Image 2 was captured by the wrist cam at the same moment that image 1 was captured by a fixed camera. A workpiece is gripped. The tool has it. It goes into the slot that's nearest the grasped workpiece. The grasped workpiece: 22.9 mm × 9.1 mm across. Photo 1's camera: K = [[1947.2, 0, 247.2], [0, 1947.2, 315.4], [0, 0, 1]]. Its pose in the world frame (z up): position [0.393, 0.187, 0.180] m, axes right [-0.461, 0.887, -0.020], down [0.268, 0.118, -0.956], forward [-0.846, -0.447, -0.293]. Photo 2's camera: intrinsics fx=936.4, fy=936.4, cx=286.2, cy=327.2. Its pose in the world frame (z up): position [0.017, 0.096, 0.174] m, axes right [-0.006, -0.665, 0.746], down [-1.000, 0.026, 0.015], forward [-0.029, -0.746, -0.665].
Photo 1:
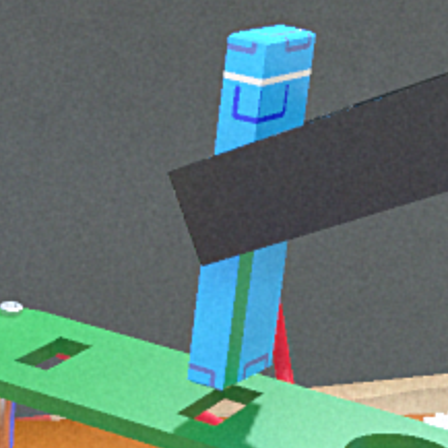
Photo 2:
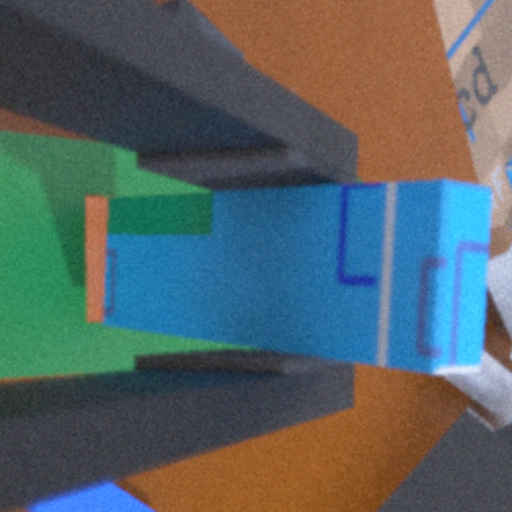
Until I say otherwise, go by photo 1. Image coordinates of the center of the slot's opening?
[221, 403]
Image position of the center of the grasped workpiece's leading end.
[229, 375]
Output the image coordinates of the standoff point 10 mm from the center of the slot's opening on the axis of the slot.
[225, 362]
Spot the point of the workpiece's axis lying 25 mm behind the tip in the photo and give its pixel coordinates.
[242, 270]
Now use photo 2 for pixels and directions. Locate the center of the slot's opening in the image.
[110, 259]
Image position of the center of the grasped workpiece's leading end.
[125, 262]
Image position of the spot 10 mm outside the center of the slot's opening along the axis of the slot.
[138, 256]
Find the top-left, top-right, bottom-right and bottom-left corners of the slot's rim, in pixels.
[85, 193], [132, 197], [134, 321], [87, 322]
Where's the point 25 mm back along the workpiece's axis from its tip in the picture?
[205, 266]
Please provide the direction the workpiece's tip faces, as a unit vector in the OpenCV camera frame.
[-0.65, -0.08, 0.75]
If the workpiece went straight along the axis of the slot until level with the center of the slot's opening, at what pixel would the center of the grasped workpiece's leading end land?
[106, 263]
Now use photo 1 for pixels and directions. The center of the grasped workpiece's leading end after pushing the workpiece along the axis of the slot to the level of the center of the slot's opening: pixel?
[226, 403]
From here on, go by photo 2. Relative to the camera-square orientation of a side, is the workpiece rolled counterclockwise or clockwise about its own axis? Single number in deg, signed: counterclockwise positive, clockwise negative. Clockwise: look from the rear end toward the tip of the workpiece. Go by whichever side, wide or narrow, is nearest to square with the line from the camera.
0
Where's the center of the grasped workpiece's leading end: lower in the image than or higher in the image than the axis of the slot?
Lower
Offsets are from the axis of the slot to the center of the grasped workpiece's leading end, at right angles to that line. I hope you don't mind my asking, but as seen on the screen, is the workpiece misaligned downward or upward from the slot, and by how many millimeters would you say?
Downward, 0.9 mm
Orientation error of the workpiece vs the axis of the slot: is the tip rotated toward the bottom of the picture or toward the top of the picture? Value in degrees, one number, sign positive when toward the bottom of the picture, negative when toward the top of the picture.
-3
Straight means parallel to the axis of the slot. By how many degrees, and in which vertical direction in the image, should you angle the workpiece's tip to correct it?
3° down
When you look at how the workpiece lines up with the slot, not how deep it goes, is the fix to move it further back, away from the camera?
Yes
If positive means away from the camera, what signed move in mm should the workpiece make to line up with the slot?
+1.0 mm
